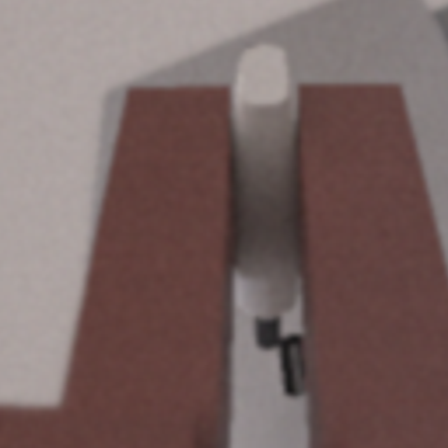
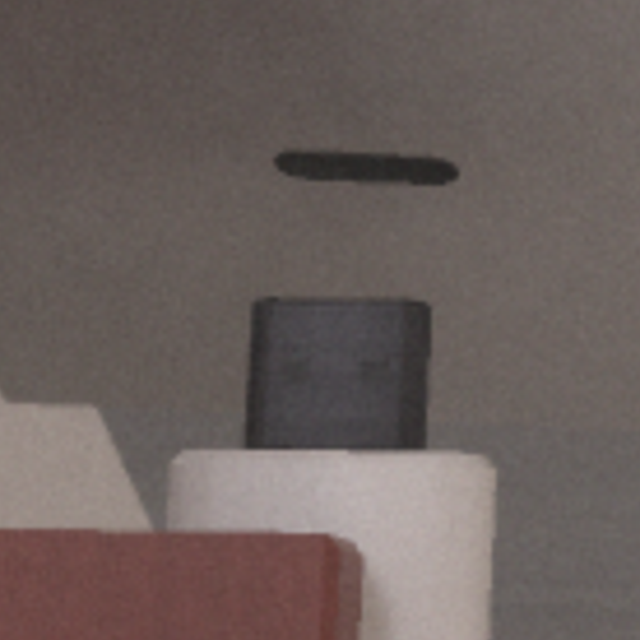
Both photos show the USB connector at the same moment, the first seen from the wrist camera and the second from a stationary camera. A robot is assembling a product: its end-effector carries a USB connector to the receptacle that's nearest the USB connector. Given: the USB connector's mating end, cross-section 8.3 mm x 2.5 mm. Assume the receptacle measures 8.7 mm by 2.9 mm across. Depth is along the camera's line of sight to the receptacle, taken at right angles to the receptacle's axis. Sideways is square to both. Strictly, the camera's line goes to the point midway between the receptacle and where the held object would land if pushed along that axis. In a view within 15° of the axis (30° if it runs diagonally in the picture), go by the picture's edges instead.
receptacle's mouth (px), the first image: x=293, y=364
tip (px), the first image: x=267, y=321
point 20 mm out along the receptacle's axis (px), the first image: x=210, y=228
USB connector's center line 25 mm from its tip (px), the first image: x=264, y=95
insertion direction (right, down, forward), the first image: [0.38, 0.72, 0.58]
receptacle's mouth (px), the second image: x=366, y=167
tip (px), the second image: x=342, y=300
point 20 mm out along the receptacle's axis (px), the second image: x=295, y=561
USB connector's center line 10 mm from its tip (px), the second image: x=330, y=520
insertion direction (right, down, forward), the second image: [0.05, -0.82, 0.57]
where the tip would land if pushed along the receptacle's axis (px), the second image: x=366, y=167
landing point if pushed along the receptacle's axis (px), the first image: x=294, y=364
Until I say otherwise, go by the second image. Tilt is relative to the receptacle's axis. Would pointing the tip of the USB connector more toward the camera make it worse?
Yes
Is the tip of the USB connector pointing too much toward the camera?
Yes
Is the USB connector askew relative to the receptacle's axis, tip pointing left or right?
left
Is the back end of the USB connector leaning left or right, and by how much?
Right, 7°
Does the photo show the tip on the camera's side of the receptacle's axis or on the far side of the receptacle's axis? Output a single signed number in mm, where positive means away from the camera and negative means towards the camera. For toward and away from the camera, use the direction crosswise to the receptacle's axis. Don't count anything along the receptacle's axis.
0.0
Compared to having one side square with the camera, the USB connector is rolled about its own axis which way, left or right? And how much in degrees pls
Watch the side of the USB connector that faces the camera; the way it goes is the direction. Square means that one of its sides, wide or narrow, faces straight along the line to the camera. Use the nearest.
left, 8 degrees
